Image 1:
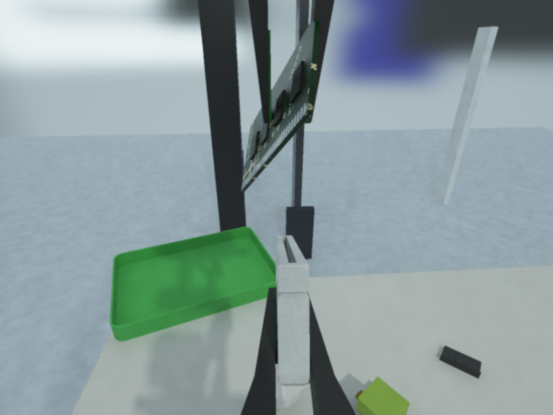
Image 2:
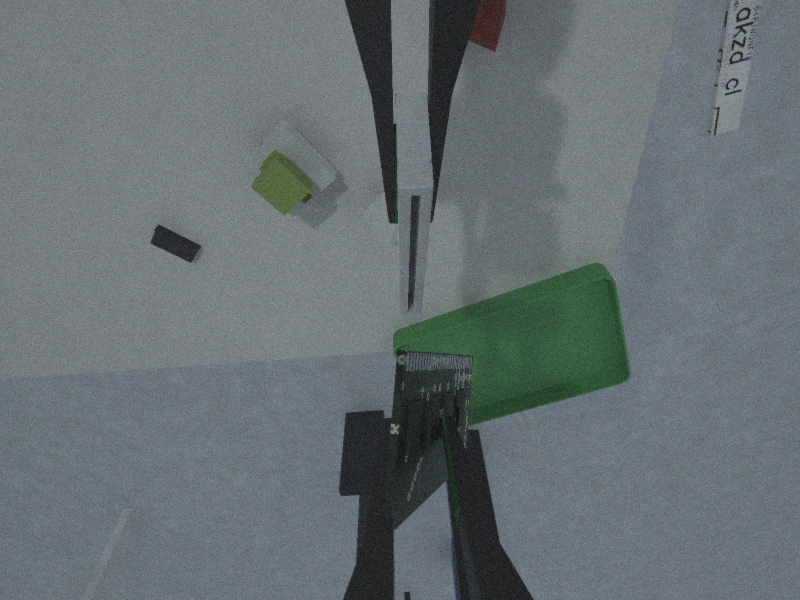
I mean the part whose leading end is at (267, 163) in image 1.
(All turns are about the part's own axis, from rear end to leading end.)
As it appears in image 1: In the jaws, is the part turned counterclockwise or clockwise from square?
clockwise
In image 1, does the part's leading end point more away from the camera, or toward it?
toward
